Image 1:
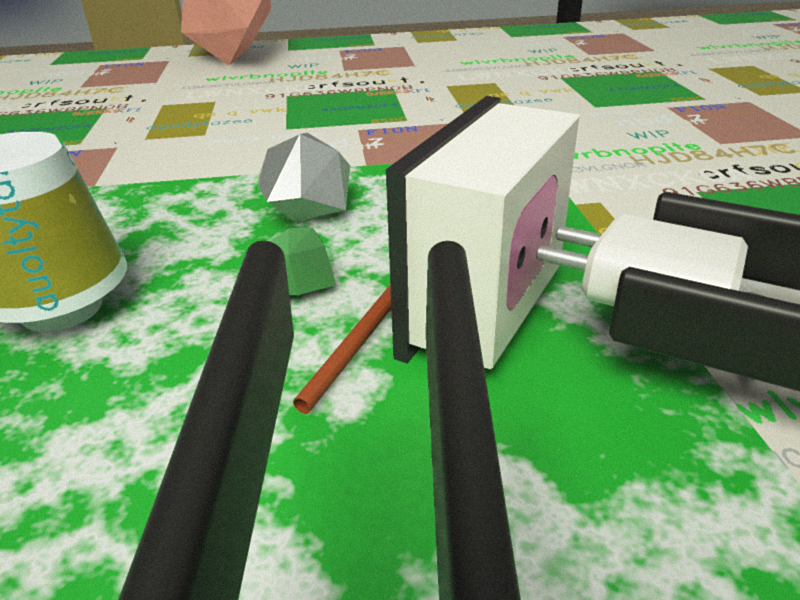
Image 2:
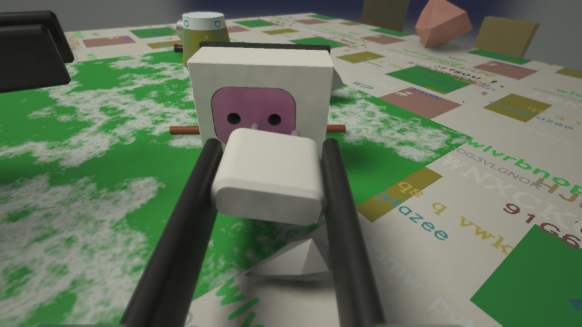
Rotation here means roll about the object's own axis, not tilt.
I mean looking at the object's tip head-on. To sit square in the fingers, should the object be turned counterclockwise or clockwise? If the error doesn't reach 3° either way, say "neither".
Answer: Clockwise
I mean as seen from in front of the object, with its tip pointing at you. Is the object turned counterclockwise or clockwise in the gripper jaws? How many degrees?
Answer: 10.4° counterclockwise
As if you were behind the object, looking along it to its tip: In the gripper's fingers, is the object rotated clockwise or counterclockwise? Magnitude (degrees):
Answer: 10.4° clockwise
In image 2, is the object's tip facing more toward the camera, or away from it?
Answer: Away
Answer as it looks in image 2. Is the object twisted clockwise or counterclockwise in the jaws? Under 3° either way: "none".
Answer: Clockwise
